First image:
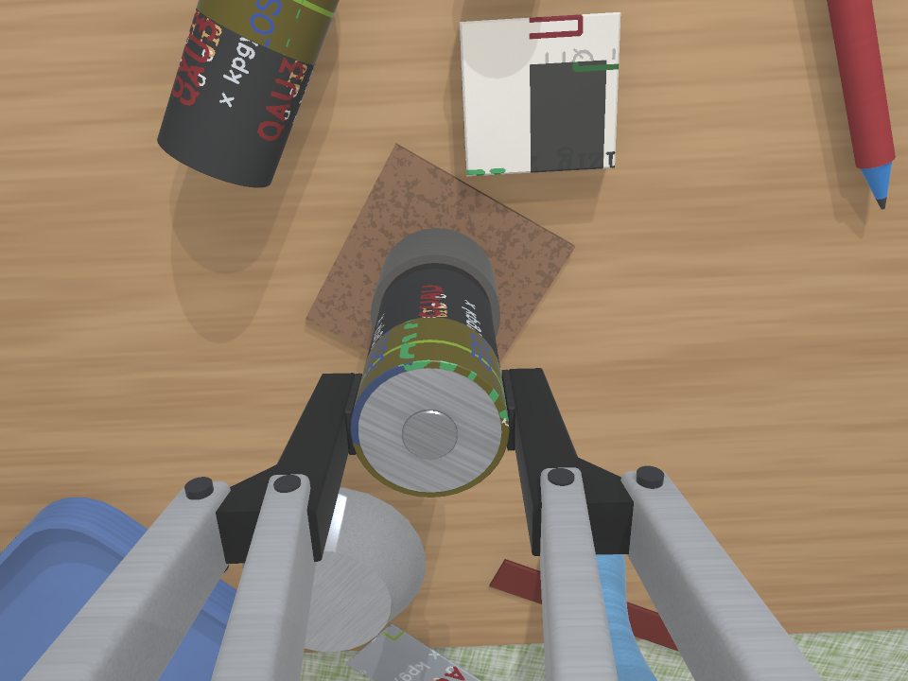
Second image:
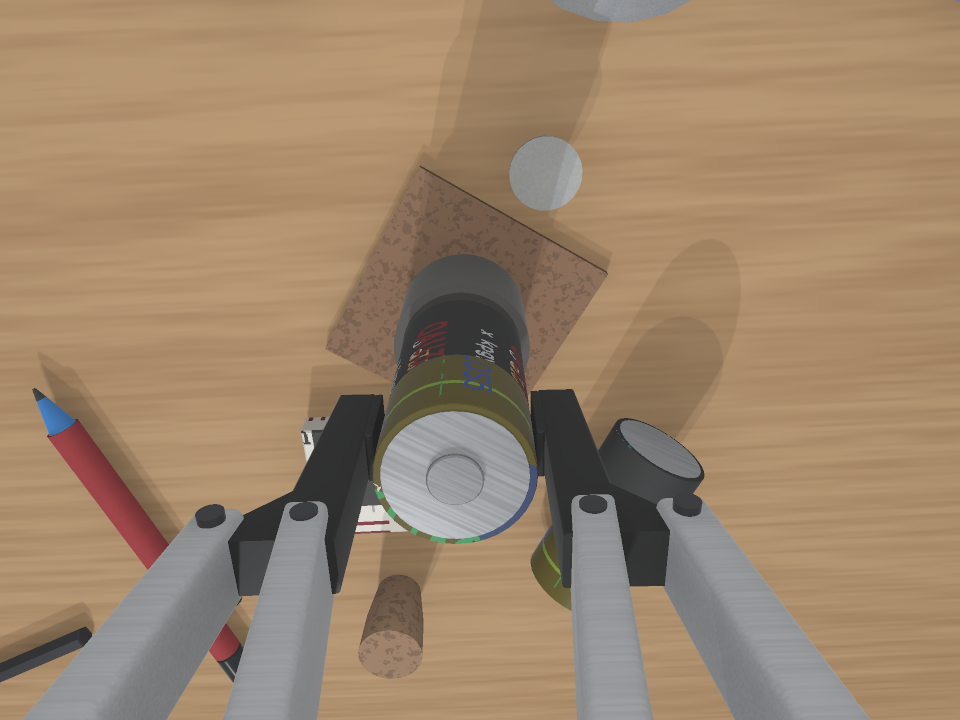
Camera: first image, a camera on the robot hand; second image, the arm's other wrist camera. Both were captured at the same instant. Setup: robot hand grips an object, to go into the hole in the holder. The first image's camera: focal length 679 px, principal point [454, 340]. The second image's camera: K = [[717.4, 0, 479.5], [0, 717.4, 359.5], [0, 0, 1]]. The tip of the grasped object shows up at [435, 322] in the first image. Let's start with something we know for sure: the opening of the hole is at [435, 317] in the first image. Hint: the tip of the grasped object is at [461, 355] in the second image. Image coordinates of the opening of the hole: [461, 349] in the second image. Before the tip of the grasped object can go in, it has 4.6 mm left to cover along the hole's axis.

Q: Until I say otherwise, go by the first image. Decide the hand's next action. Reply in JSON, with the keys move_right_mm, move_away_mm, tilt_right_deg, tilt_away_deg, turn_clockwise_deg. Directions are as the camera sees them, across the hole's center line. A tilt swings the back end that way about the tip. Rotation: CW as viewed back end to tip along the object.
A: {"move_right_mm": 0.0, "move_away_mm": 0.1, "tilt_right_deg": 0, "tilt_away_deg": 0, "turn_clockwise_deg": 0}
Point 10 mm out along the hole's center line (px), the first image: [434, 330]
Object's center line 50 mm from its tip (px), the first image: [431, 407]
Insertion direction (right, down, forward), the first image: [0.00, -0.40, 0.92]
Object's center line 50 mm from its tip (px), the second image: [456, 449]
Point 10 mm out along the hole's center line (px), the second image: [461, 363]
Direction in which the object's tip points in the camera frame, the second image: [0.00, -0.40, 0.92]
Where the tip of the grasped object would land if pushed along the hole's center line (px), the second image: [461, 349]
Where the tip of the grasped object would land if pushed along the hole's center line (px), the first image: [435, 316]

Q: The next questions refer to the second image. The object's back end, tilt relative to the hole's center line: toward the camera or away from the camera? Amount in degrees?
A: 0°

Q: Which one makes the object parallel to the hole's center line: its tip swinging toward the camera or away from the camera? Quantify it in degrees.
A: 0°
